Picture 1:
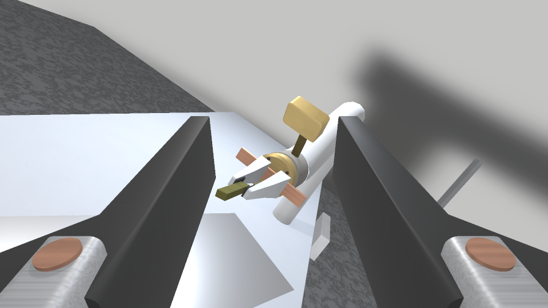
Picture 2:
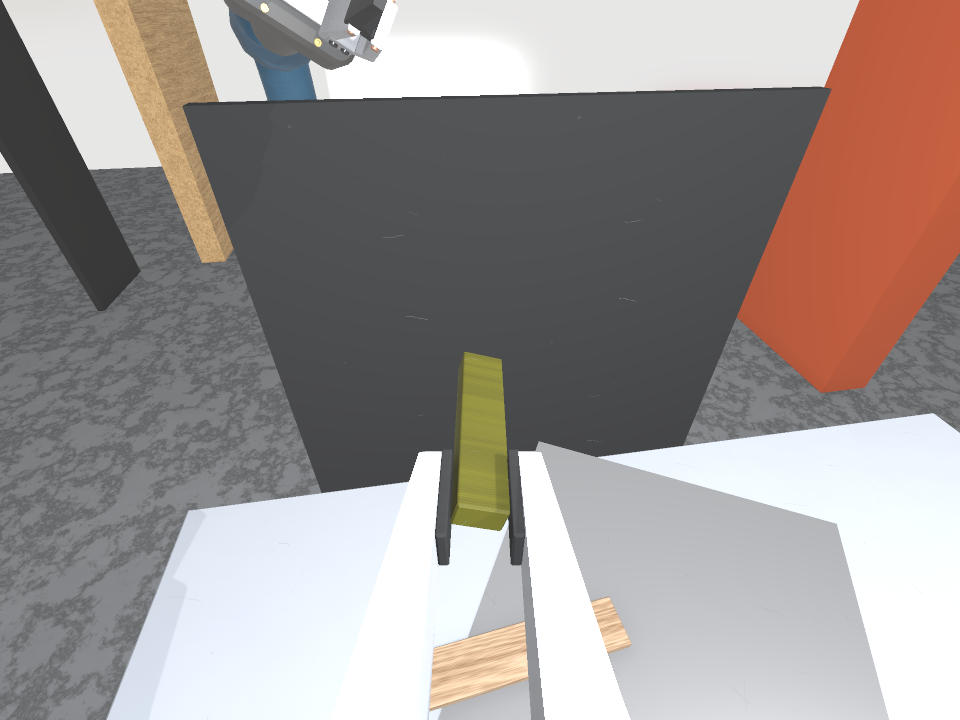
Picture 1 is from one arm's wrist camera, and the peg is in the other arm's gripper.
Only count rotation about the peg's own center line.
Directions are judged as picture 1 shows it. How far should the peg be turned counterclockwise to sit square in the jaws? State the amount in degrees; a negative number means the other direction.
-14.8

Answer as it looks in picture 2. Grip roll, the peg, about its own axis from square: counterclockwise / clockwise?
Clockwise

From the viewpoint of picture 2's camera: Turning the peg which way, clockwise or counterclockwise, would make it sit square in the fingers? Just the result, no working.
Counterclockwise

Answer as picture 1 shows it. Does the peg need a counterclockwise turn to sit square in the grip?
No
